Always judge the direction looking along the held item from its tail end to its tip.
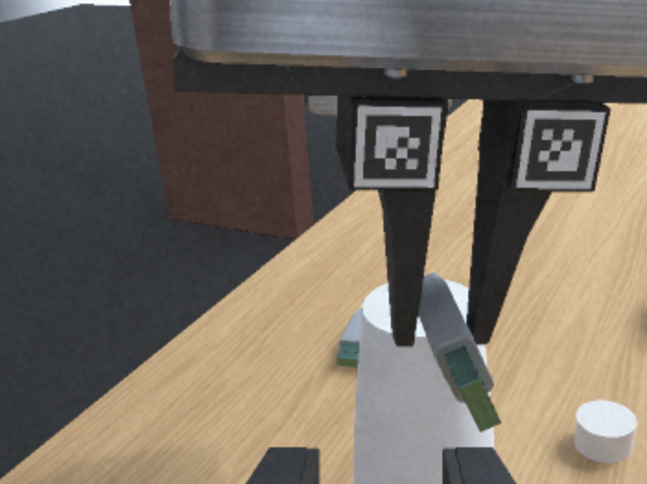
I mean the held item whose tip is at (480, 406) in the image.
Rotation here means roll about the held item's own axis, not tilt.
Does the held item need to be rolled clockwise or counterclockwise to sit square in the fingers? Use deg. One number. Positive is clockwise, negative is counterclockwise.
-28

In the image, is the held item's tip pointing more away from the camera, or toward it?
toward

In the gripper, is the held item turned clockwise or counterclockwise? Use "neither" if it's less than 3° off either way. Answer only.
clockwise
